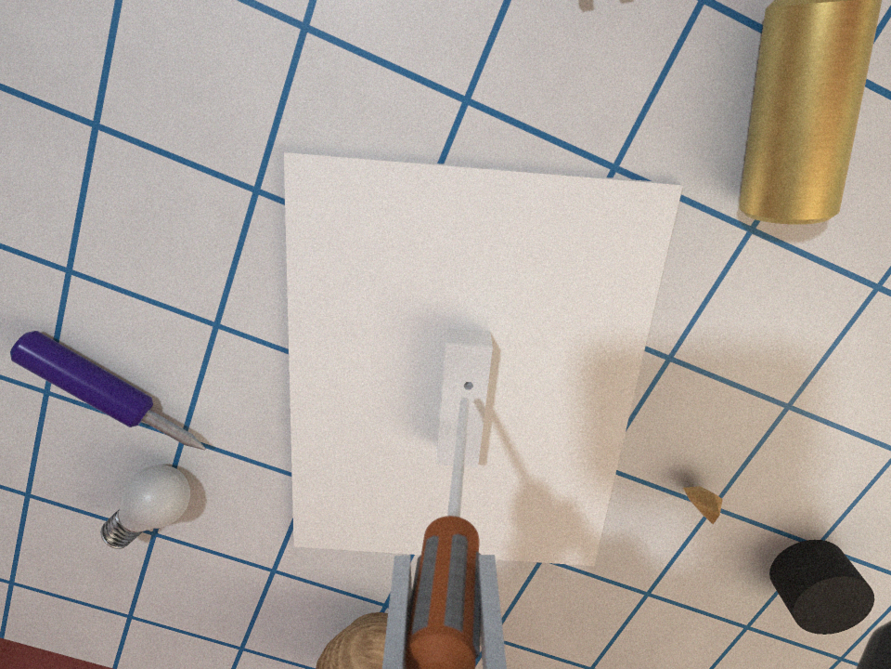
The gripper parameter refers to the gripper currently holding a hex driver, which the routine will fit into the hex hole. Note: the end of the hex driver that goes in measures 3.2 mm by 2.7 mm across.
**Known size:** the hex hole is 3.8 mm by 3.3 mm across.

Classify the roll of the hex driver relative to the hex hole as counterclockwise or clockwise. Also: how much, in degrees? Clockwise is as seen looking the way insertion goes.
Can't tell exactly from this view: somewhere between 8° clockwise and 23° counterclockwise. A closer look or another angle would help.

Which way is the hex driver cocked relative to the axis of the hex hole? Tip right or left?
right

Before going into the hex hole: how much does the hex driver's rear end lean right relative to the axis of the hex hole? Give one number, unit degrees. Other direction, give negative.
-3

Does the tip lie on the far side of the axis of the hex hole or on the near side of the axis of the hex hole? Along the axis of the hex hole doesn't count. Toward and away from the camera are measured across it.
near side

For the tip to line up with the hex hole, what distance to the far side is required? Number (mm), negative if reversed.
+4

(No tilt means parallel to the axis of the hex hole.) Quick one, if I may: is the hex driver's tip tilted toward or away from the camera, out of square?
Away
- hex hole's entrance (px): [468, 385]
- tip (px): [464, 400]
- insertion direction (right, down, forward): [0.00, -0.41, 0.91]
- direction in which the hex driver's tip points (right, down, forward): [0.07, -0.32, 0.94]
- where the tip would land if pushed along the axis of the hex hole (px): [463, 376]
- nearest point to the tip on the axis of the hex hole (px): [470, 410]
